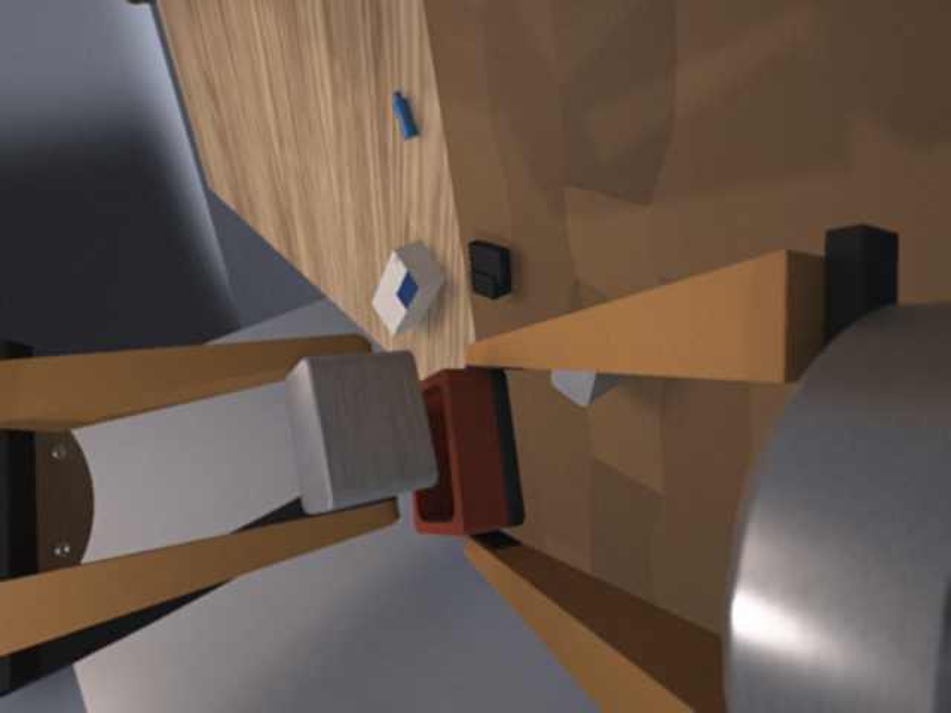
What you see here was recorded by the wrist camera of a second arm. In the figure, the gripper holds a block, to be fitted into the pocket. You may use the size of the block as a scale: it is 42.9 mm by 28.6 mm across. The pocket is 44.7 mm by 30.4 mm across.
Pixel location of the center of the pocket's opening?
x=429, y=454
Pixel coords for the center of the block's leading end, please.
x=407, y=421
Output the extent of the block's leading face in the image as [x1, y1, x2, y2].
[379, 348, 440, 489]
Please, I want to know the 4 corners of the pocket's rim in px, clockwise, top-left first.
x=407, y=398, x=441, y=380, x=456, y=523, x=418, y=522
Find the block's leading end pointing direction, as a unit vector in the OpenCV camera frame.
[0.82, -0.08, 0.56]
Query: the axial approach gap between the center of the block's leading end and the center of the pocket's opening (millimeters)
10
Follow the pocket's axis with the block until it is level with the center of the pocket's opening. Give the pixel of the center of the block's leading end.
x=435, y=420
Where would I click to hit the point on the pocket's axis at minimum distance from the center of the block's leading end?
x=402, y=456
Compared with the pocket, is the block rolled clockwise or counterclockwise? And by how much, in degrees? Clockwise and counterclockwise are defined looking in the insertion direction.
1 deg counterclockwise
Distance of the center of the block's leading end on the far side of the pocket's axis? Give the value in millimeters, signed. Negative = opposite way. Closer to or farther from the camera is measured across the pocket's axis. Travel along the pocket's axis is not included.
-6
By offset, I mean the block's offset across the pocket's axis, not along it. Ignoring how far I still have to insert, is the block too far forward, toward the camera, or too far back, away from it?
It's too far forward.
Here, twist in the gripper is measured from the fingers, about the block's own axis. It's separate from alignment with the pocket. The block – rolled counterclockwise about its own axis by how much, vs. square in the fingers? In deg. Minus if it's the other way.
0
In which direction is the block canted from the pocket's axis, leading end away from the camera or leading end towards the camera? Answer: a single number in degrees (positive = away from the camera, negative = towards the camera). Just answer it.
4
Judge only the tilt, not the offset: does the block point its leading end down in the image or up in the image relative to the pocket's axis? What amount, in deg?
6 deg up
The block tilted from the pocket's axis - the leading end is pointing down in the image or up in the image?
Up
